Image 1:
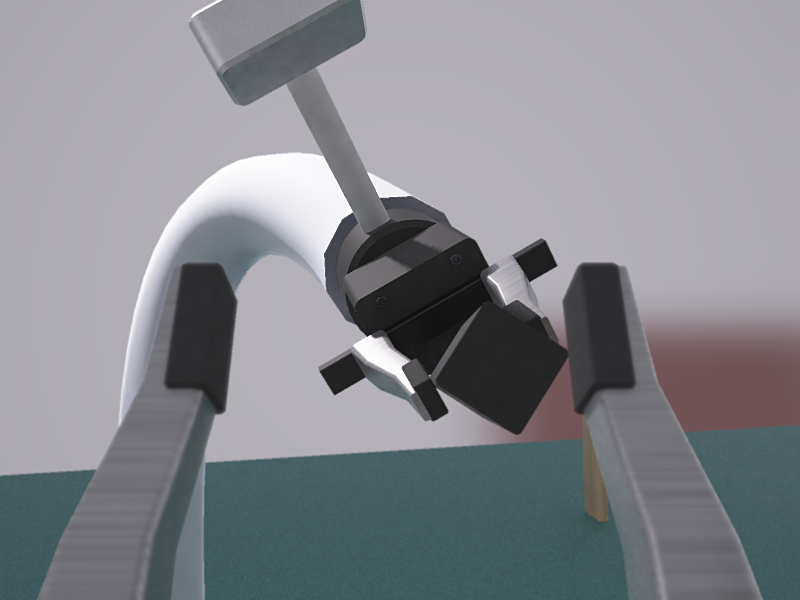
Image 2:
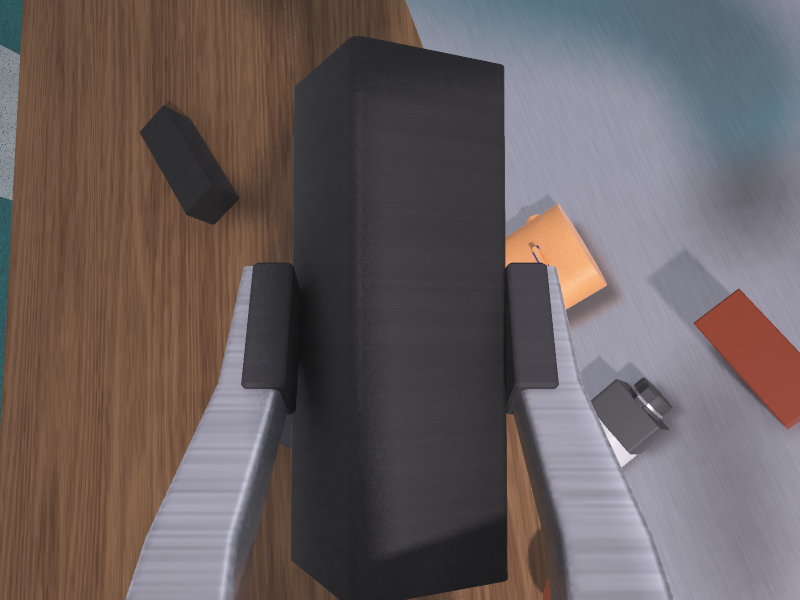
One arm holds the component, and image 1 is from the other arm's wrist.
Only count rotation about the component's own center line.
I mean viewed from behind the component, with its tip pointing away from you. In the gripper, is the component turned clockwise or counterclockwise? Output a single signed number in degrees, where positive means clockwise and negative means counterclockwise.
27
